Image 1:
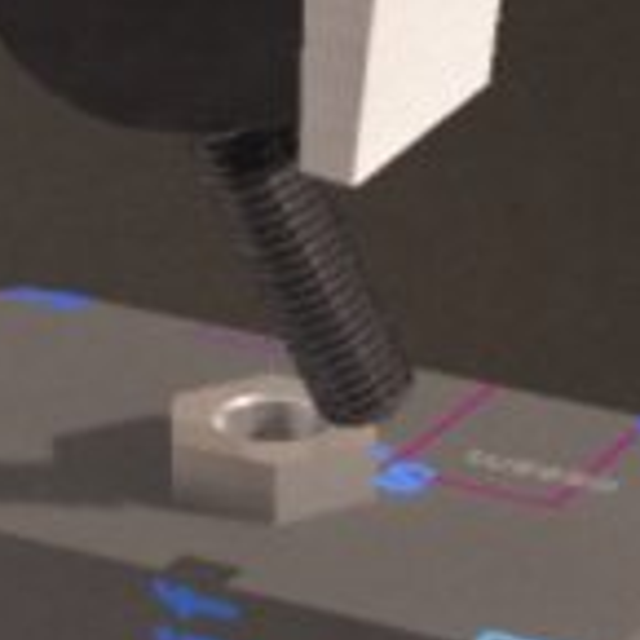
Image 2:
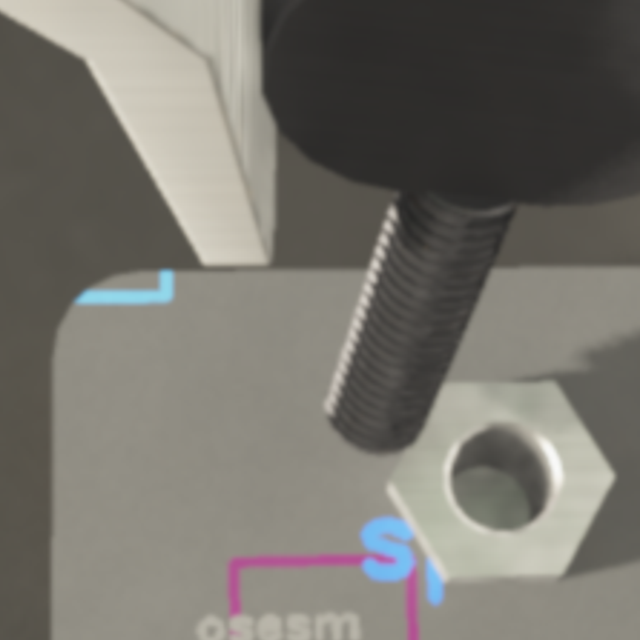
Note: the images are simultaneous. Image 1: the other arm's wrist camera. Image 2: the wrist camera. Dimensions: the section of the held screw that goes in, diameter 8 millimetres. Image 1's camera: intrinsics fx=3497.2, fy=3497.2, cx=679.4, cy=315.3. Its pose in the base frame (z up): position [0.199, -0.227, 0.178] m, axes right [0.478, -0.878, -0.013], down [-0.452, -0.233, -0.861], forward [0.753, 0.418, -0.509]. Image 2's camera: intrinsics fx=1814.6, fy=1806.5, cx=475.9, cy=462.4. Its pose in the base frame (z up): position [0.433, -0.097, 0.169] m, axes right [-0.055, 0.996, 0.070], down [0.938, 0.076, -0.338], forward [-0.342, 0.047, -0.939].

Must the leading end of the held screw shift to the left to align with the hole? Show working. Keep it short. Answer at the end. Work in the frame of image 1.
Leading end at [367, 395], hole at [274, 417]
Gap along the axis ≈ 5.5 mm
Pushed straight in, it lands at [365, 463]
Its miss has a component of 92.4 px to the right
Scale that way ≈ 13.14 px/mm
Offset = 92.4 / 13.14 = 7.0 mm
=> yes
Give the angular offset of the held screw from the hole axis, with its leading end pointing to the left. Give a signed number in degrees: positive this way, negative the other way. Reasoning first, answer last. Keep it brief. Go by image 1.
Leading end at [367, 395]
30 mm back along its center line: [220, 80]
If it were straight, that would be at [375, 11]
The difference has a component of 153.8 px to the left
At about 14.22 px/mm, that's 153.8 / 14.22 = 10.8 mm
Its rear end leans asin(10.8 / 30) = 21° that way, so its leading end points to the right
=> -21
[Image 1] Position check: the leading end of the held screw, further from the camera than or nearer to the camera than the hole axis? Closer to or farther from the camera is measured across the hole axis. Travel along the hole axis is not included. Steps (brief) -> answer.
Leading end at [367, 395], hole at [274, 417]
Gap along the axis ≈ 5.5 mm
Pushed straight in, it lands at [365, 463]
Its miss has a component of 44.2 px nearer to the camera
Scale that way ≈ 5.26 px/mm
Offset = 44.2 / 5.26 = 8.4 mm
=> nearer
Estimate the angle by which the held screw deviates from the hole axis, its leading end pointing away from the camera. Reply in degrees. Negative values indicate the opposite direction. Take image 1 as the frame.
+16
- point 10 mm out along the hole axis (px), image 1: [275, 297]
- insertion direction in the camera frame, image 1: [-0.05, 0.93, 0.37]
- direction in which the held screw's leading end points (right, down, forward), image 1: [0.29, 0.75, 0.60]
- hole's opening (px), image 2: [502, 478]
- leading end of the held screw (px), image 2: [374, 414]
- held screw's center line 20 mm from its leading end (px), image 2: [438, 247]
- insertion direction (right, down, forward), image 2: [-0.08, 0.17, 0.98]
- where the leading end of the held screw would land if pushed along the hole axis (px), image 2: [373, 428]
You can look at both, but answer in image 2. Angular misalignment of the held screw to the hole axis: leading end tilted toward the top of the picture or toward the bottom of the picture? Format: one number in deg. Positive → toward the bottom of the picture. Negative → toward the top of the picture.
+23
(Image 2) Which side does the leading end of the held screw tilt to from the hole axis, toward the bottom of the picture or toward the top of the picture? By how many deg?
down, 23°
